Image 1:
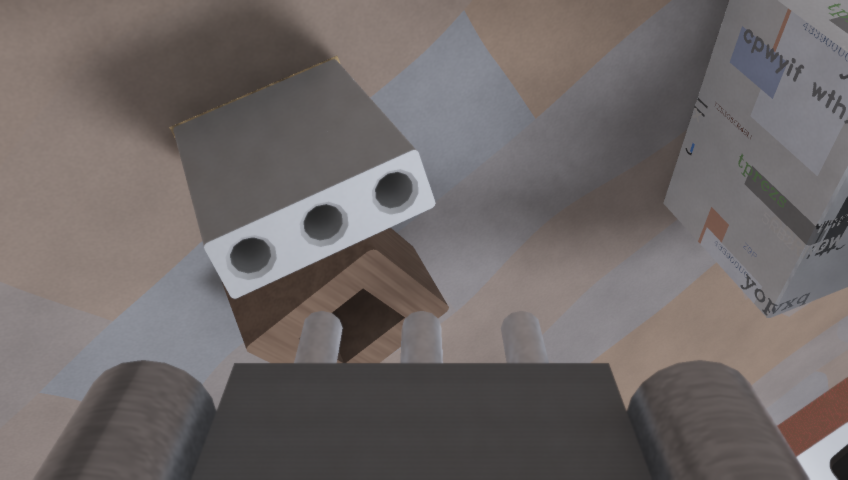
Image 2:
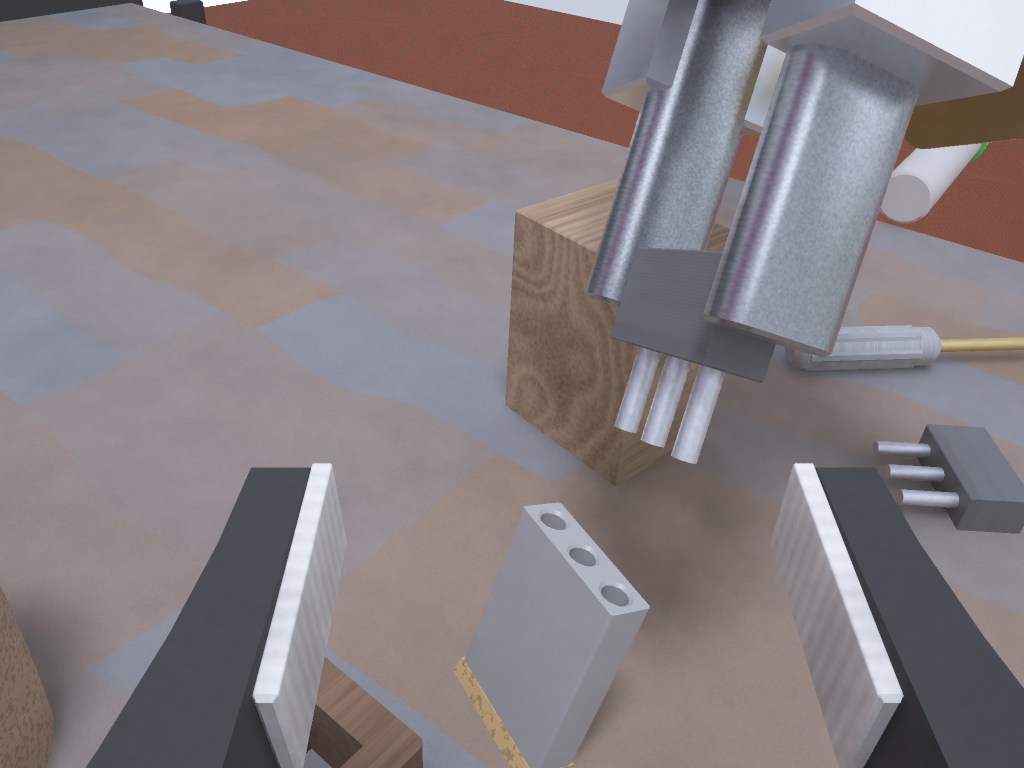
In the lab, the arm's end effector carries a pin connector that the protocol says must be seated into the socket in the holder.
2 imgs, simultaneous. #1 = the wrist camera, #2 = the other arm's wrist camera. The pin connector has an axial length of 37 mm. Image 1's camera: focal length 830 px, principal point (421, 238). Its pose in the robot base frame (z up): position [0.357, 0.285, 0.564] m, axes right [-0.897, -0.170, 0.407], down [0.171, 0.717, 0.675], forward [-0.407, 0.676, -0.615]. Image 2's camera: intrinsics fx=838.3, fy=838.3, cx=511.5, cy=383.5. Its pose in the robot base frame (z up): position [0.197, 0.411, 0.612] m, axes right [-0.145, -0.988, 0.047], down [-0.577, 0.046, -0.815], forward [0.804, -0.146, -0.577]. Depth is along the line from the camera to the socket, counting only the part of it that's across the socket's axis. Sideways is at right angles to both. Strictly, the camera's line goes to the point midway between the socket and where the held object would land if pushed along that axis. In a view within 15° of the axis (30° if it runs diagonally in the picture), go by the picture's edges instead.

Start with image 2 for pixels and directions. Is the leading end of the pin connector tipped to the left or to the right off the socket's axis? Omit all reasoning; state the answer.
right
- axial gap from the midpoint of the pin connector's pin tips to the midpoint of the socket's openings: 32.1 mm
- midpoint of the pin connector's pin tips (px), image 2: (652, 443)
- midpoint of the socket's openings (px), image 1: (324, 224)
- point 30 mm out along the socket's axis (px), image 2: (634, 439)
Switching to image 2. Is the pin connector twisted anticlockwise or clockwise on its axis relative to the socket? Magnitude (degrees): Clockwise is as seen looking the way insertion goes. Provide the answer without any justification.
clockwise, 18°
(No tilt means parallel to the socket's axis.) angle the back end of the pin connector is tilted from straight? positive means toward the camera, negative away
-19°
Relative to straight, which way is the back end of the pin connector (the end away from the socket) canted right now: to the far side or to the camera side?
Far side
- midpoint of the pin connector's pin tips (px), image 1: (421, 327)
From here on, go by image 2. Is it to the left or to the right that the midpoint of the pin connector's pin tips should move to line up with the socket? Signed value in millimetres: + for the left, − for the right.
+3.4
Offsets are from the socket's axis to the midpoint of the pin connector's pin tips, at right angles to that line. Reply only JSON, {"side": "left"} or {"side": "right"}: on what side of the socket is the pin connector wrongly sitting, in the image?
{"side": "right"}
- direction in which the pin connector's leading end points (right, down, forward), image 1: [0.00, -0.42, 0.91]
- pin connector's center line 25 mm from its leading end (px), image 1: (421, 465)
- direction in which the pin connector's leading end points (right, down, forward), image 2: [-0.29, 0.95, 0.09]
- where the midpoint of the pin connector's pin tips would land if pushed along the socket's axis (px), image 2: (595, 568)
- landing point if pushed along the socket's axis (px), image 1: (350, 212)
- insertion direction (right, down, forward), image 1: [-0.34, -0.46, 0.82]
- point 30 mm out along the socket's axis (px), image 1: (383, 334)
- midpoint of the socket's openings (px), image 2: (583, 554)
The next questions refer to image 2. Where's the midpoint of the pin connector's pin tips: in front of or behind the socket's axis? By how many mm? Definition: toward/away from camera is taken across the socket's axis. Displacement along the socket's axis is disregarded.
in front, 2.7 mm
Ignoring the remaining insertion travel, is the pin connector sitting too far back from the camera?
No.
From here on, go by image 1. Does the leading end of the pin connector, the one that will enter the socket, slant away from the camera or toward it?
away
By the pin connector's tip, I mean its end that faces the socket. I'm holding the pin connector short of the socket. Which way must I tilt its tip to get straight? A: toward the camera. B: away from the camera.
A
